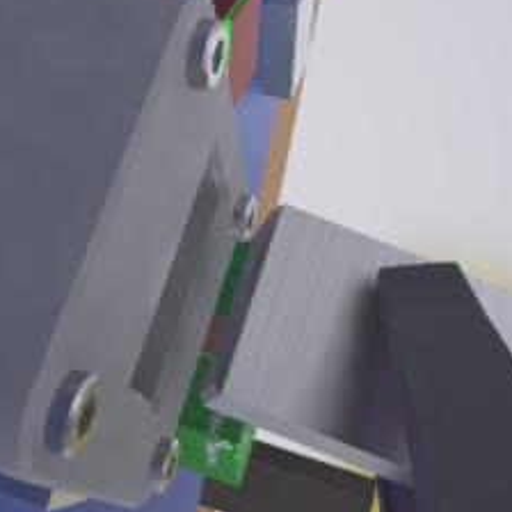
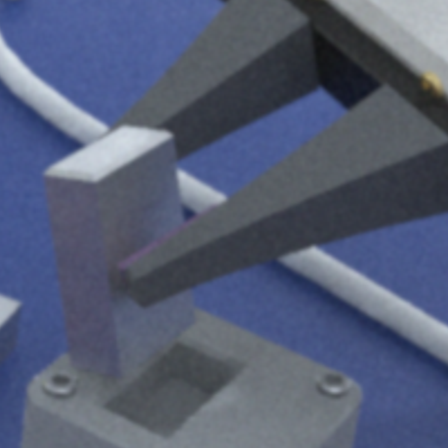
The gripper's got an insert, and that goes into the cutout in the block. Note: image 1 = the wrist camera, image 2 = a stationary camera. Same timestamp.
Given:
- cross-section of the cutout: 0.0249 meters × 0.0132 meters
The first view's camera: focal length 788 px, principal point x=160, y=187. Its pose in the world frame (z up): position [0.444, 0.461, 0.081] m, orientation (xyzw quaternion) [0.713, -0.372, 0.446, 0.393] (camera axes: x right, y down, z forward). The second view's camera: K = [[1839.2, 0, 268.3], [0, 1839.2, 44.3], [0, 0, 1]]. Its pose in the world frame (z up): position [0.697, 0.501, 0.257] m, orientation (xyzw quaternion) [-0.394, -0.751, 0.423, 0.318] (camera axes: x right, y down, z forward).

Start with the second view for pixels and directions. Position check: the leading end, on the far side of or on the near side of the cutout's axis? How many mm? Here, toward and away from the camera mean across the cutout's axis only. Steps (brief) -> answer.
The second view: leading end at x=135, y=349, cutout at x=173, y=384
The first view: leading end at x=235, y=302, cutout at x=186, y=281
Let g be the gap along the axis, d the offset away from the second view's camera, and s the offset to the right in the second view
s ≈ -7.4 mm
In the second view it looks 4.9 mm out along the axis: 0.8 g + 0.6 d + 0.01 s = 4.9
In the first view it looks 0.8 mm across the axis (down is positive): 0.97 d + 0.22 s = 0.8
Solving: g = 4.3 mm, d = 2.5 mm
Answer: Far side, 2.5 mm

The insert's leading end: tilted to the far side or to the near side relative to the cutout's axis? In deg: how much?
Near side, 9°

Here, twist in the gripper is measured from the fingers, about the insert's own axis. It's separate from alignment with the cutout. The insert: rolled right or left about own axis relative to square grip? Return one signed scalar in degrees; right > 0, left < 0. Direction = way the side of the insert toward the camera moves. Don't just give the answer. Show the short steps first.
Across its leading end, its midline runs from x=114, y=345 to x=156, y=353
Square in the fingers, that would run from x=121, y=341 to x=149, y=357
So it's rolled about 22° right
Answer: 22

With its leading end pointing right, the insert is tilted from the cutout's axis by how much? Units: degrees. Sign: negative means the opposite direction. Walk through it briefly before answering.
Leading end at x=135, y=349
30 mm back along its center line: x=114, y=188
If it were straight, that would be at x=155, y=203
The difference has a component of 43.5 px left
At about 5.95 px/mm, that's 43.5 / 5.95 = 7.3 mm
Its tail end leans asin(7.3 / 30) = 14° that way, so its leading end points right
Answer: 14
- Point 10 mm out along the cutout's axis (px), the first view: x=278, y=307
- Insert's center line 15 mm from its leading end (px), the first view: x=360, y=351
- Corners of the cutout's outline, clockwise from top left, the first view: x=214, y=150, x=227, y=201, x=158, y=406, x=133, y=382
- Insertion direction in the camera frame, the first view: [-0.93, -0.23, 0.29]
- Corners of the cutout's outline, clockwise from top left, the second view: x=102, y=403, x=179, y=336, x=241, y=365, x=167, y=435
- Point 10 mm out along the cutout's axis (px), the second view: x=180, y=337
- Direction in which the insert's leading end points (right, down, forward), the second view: [0.10, 0.95, 0.29]
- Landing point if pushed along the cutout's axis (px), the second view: x=132, y=369
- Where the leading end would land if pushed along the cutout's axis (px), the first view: x=199, y=291

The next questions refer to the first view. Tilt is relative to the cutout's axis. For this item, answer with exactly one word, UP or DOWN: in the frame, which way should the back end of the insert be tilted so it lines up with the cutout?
UP
